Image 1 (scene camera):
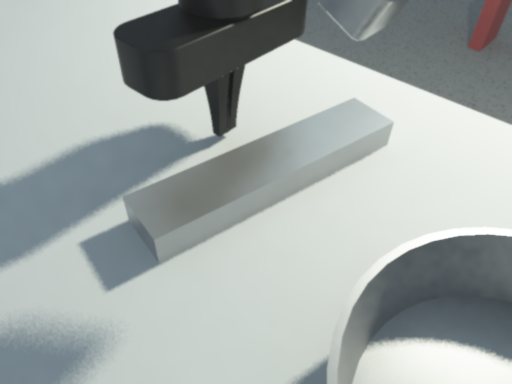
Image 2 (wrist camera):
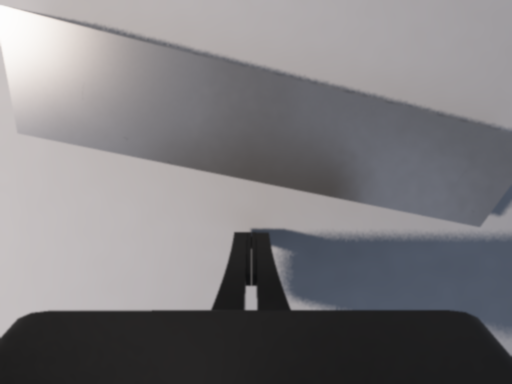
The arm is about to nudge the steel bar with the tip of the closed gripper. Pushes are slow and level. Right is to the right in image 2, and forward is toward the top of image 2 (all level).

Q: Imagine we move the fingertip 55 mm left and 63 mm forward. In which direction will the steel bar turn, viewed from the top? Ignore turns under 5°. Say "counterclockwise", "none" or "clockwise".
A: clockwise
